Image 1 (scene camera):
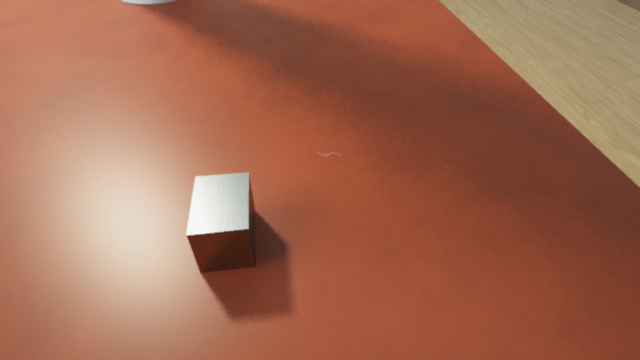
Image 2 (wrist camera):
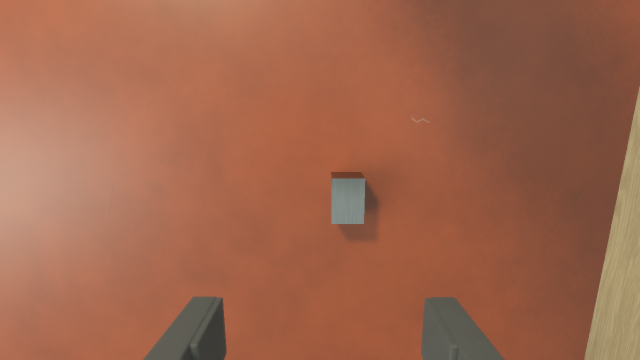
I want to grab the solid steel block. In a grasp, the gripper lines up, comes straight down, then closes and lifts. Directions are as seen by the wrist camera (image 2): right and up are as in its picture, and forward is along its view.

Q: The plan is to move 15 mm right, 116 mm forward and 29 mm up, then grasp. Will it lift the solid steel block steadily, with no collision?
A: No
